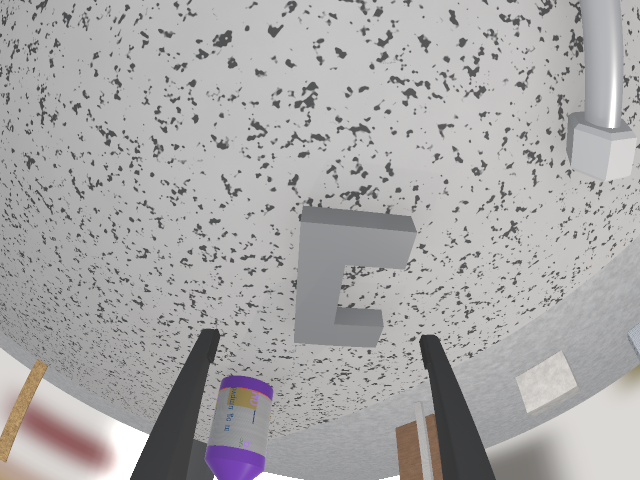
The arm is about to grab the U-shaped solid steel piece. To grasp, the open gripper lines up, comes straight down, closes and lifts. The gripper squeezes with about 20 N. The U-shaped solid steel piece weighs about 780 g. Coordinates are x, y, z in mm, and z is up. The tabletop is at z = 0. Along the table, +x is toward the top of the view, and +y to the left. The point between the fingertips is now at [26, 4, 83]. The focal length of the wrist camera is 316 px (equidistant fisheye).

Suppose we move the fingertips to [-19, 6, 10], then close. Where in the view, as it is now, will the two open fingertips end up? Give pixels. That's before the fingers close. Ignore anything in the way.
[256, 287] and [383, 290]

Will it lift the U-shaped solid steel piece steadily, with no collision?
Yes.
